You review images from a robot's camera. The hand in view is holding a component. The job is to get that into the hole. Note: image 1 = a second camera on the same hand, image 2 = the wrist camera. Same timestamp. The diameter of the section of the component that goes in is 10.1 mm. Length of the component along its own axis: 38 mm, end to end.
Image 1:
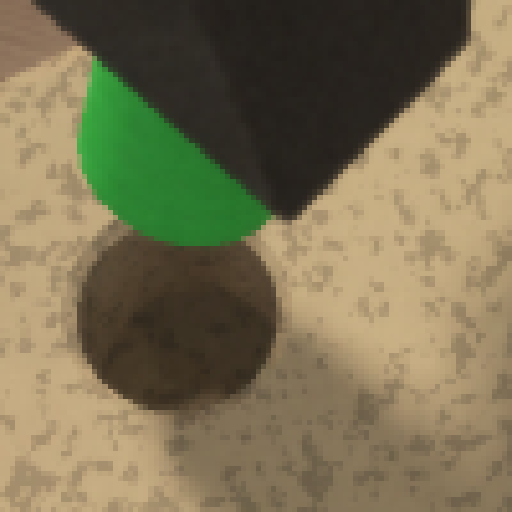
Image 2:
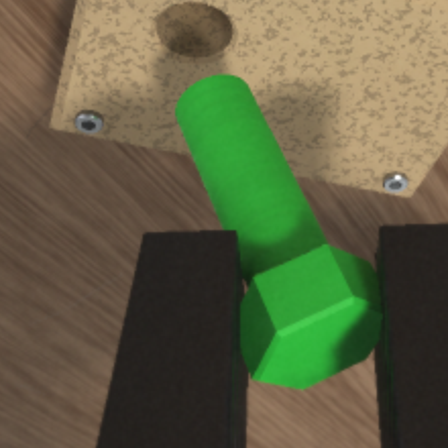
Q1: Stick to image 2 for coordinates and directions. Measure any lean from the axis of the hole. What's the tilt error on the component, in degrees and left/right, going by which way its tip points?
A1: 21° left
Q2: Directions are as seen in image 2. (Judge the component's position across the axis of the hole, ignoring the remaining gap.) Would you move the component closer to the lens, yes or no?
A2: No
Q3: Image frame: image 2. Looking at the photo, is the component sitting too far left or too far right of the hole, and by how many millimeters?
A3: Too far right, 3.1 mm
